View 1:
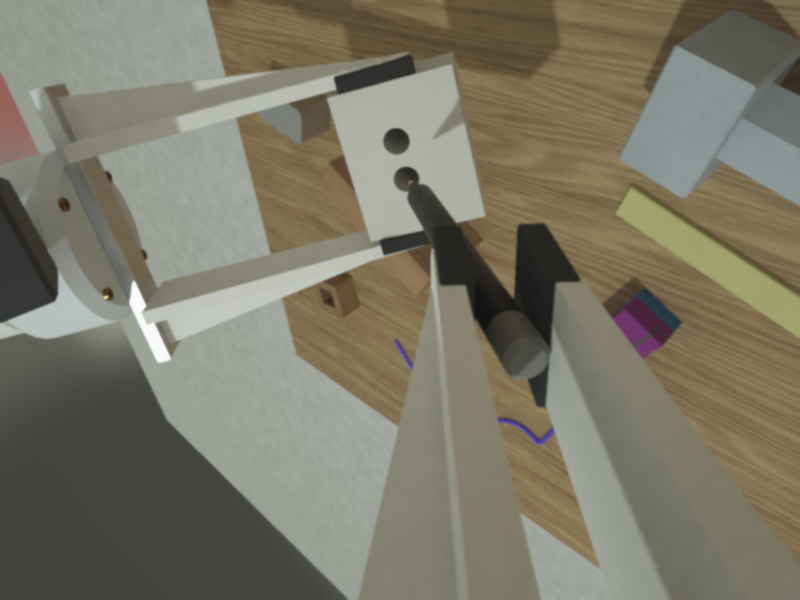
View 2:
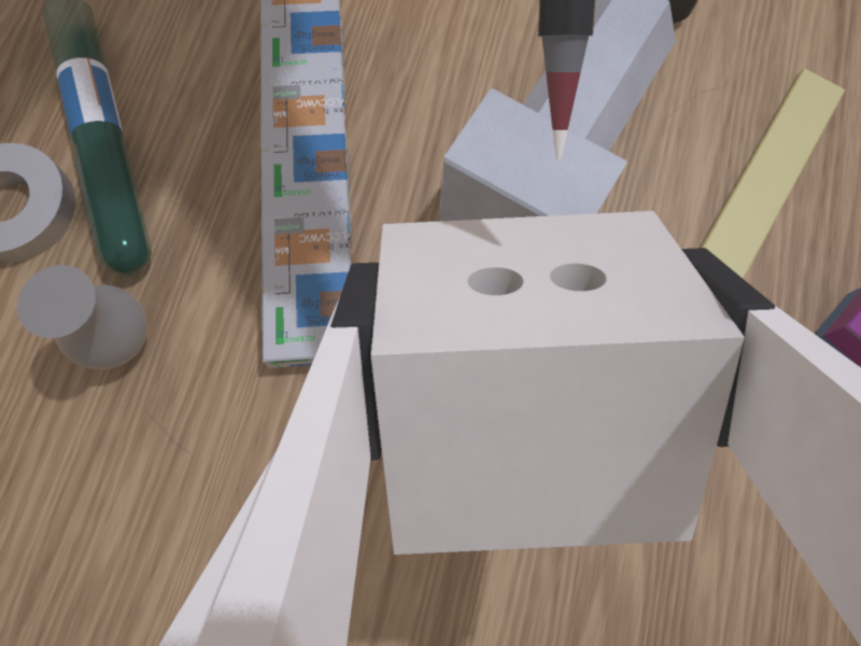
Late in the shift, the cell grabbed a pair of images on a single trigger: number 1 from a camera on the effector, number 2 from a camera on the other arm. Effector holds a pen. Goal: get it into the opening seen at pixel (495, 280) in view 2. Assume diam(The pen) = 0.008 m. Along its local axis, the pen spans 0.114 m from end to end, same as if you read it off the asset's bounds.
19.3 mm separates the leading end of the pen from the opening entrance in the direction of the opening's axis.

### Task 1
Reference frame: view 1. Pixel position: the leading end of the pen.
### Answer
(410, 181)

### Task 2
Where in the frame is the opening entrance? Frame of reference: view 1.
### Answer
(396, 141)

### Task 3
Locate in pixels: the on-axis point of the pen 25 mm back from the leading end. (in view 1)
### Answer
(424, 203)

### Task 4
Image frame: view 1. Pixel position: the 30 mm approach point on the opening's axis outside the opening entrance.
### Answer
(387, 163)

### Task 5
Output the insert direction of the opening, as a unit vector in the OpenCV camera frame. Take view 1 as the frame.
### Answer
[0.09, -0.43, 0.90]

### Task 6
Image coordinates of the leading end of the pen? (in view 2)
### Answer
(558, 159)

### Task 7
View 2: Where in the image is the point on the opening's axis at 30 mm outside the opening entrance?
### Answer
(497, 100)

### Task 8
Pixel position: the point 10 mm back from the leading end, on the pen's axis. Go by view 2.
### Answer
(562, 92)

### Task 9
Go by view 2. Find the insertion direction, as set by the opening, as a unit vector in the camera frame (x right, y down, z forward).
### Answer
[0.04, 0.84, 0.55]

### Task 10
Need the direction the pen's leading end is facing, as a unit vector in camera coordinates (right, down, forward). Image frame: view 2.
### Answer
[0.01, 0.94, 0.33]

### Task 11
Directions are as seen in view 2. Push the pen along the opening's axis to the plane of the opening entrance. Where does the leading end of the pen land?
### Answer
(551, 266)

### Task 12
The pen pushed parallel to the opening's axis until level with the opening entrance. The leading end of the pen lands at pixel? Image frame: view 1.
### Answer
(414, 166)

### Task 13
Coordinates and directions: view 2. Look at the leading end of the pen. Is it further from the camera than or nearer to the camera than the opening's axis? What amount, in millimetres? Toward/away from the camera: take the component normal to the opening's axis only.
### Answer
5 mm further

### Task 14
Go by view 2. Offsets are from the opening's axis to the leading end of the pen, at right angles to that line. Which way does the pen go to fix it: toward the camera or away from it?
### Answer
Toward the camera, 5 mm.

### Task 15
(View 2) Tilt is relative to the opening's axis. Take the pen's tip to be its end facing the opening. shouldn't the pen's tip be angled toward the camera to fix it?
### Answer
no

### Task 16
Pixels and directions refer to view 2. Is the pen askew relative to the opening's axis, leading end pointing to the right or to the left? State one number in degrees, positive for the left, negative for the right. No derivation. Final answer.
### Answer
0

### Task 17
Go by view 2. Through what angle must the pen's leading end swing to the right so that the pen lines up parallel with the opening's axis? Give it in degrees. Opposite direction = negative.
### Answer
0
